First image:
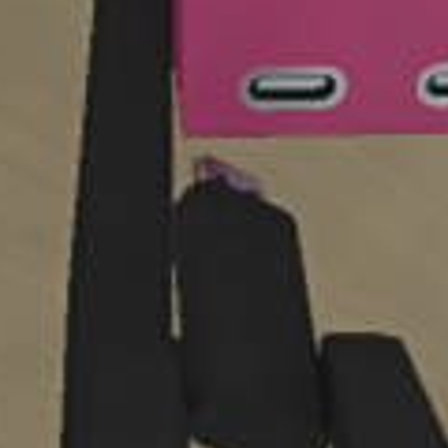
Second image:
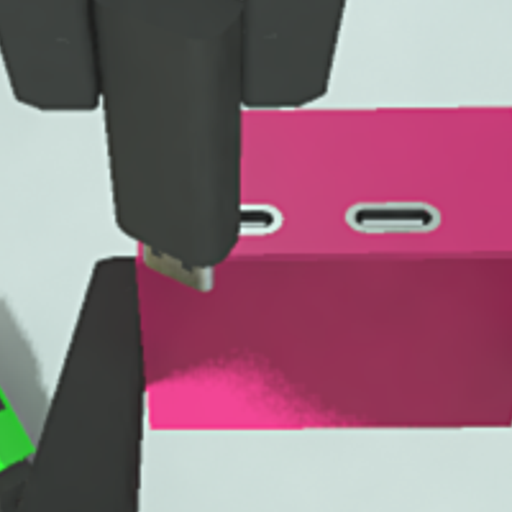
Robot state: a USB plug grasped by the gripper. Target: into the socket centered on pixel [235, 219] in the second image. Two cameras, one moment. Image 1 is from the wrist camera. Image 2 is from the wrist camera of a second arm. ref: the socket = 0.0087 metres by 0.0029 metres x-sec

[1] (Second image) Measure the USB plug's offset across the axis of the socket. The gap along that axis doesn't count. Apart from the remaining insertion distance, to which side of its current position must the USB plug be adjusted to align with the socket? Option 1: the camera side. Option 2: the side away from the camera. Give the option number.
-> 2
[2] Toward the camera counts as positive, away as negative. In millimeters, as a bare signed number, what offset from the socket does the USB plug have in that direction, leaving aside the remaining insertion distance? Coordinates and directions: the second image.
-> 9
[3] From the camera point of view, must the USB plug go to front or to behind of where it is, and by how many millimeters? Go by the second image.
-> To behind, 9 mm
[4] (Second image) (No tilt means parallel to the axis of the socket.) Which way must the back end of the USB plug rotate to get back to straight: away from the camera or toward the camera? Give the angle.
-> Away from the camera, 5.7°
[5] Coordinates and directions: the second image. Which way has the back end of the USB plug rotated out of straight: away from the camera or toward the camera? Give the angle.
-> Toward the camera, 5.7°
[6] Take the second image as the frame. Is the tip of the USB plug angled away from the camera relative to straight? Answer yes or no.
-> yes
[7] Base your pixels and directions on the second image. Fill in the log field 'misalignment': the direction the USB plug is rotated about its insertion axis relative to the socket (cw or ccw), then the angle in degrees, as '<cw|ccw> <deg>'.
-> cw 30.9
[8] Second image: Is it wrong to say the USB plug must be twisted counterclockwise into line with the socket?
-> No
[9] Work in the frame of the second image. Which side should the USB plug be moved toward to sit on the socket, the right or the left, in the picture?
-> right
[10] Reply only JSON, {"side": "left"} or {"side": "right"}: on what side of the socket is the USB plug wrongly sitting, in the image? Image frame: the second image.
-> {"side": "left"}
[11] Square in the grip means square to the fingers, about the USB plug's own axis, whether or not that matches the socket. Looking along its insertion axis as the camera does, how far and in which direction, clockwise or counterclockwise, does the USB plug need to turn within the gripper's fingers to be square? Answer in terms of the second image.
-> It needs to turn 30.9° counterclockwise in the fingers.
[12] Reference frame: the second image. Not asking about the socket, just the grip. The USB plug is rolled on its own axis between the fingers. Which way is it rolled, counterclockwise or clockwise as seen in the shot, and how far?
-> Clockwise, 30.9°
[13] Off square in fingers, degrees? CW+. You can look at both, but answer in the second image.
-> +30.9°
